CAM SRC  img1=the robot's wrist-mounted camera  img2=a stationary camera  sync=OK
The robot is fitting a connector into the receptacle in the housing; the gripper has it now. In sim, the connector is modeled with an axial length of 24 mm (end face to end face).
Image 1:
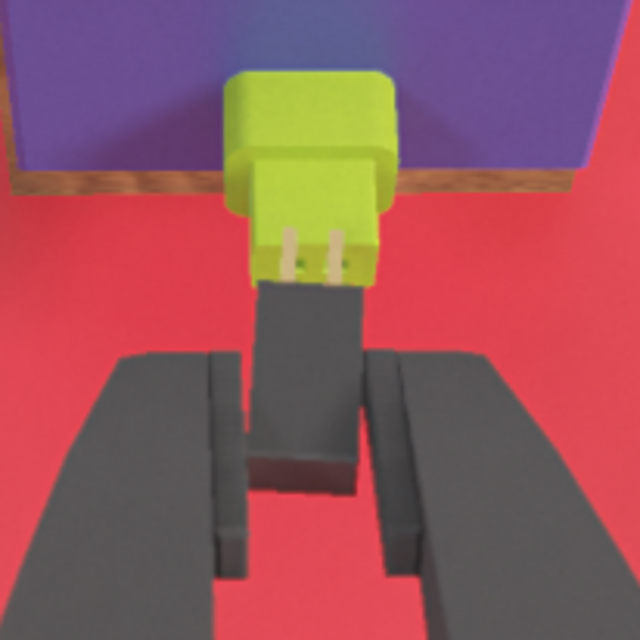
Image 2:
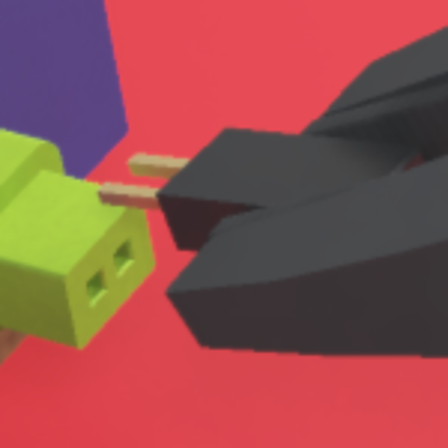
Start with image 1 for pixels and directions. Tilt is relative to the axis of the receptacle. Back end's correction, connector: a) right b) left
a
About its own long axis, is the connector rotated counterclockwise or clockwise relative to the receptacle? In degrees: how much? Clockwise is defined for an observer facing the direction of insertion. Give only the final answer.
0.0 degrees
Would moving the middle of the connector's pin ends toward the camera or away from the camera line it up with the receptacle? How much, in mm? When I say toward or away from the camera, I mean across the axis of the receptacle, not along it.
away, 9.3 mm
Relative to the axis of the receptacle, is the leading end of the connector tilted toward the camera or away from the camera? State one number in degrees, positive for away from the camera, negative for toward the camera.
+13.0
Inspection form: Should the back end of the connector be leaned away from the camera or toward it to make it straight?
The back end should be leaned 13.0° away from the camera.
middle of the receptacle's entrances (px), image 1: (314, 266)
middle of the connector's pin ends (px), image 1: (313, 233)
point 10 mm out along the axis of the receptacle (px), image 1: (318, 374)
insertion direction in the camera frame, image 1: [-0.03, -0.88, 0.47]
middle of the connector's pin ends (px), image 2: (118, 178)
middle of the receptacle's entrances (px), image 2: (110, 272)
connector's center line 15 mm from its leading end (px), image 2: (289, 197)
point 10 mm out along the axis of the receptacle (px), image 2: (234, 305)
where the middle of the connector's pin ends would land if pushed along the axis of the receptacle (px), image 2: (84, 169)
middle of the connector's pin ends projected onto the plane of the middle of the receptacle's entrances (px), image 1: (311, 203)
